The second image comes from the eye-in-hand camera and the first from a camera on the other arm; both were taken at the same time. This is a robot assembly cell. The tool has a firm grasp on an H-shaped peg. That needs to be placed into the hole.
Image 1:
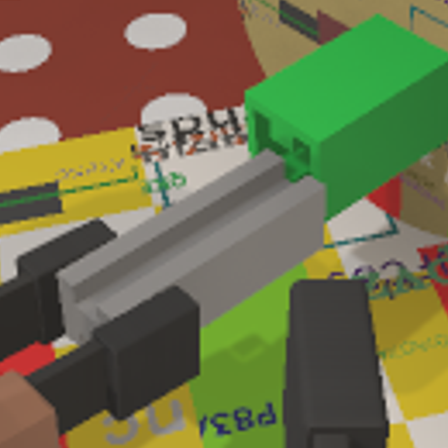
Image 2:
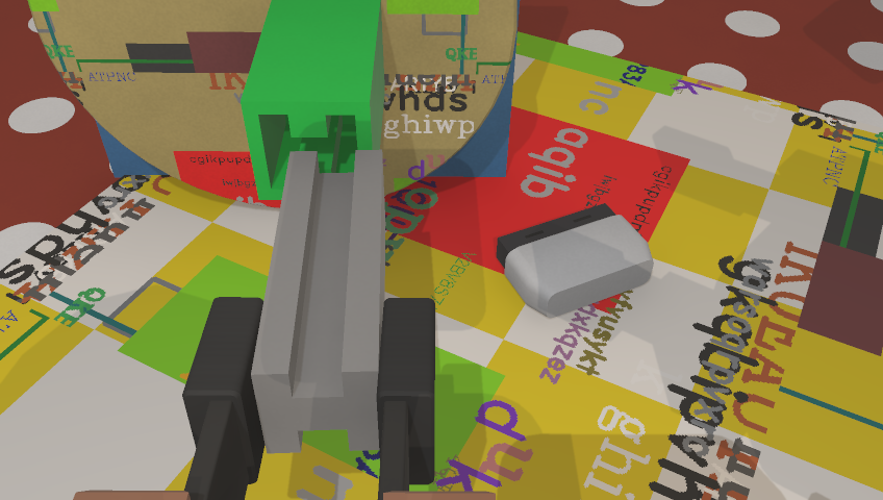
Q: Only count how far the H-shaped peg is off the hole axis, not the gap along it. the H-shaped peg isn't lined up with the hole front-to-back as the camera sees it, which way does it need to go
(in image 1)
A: forward, toward the camera
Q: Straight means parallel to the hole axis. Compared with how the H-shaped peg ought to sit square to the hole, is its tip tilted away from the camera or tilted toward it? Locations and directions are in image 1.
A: Away from the camera
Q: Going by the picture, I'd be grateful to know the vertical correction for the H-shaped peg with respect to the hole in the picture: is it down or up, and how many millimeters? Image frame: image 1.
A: Up, 9.0 mm
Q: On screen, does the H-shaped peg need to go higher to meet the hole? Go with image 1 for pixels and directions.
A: Yes
